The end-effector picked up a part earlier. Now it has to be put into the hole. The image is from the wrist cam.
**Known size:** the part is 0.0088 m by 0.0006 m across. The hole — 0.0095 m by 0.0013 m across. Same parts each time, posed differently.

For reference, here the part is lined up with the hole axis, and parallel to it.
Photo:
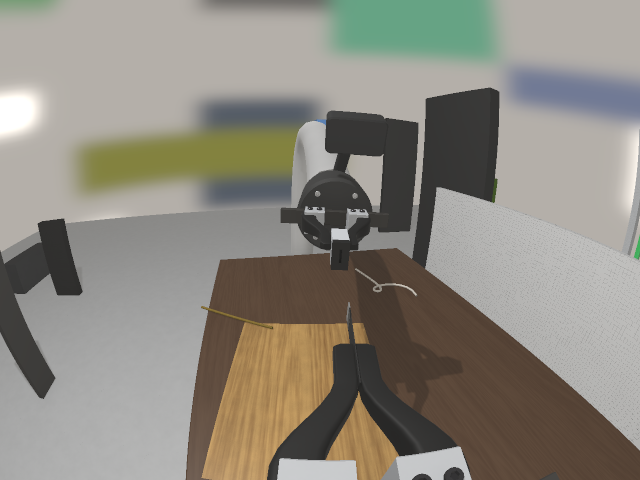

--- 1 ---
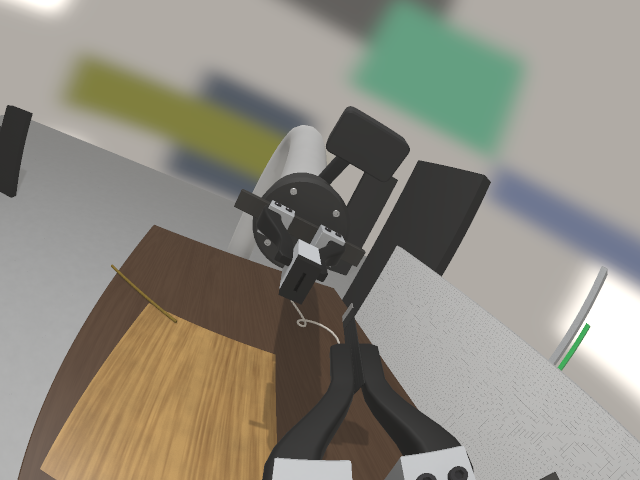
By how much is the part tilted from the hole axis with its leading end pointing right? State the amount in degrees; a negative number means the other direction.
5

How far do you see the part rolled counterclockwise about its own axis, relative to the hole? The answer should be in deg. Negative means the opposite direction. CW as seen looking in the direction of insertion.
2

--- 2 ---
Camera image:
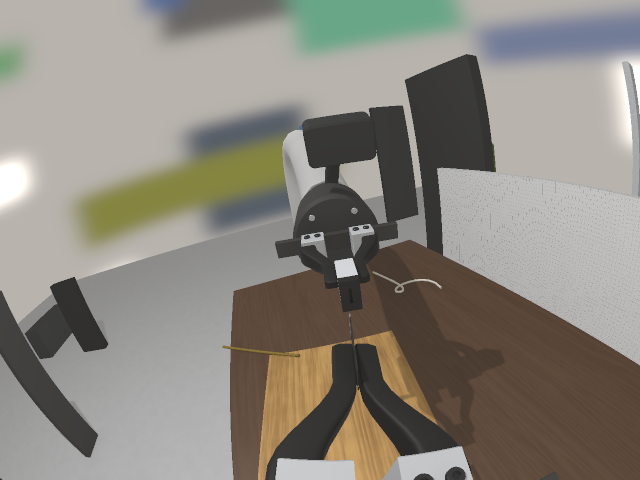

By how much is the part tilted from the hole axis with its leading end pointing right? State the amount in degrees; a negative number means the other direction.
1

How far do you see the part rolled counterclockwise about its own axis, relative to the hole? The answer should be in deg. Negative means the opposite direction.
-4

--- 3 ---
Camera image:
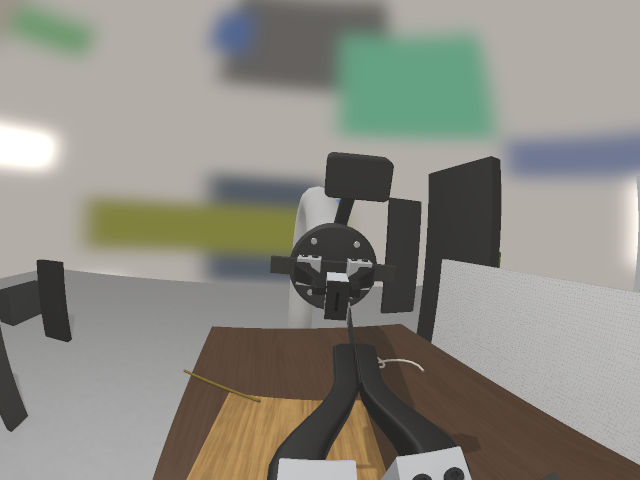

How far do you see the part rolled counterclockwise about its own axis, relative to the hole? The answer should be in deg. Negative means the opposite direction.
1

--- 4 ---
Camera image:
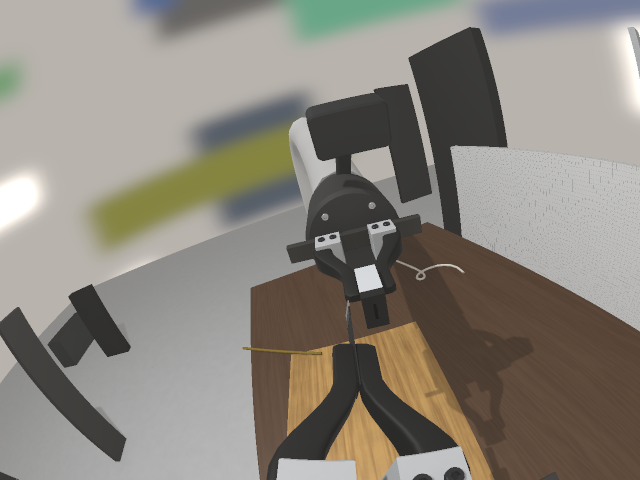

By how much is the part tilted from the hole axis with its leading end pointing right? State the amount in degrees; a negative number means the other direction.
0

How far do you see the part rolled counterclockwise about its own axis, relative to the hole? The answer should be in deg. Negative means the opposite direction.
-17

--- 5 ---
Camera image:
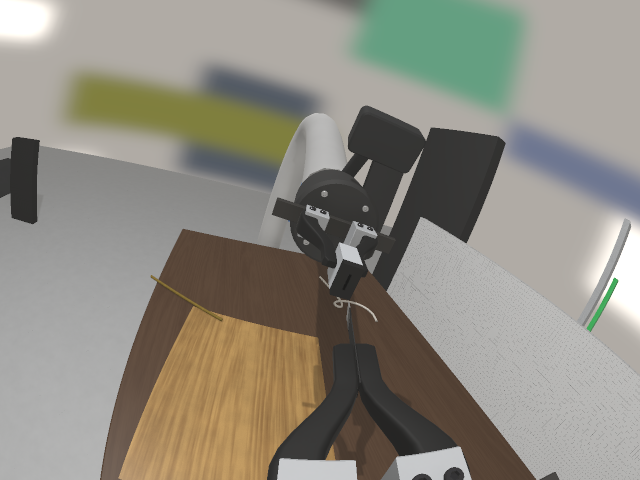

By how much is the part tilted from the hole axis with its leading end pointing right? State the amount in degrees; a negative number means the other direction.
2

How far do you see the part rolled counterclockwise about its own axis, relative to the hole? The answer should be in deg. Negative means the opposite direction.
17
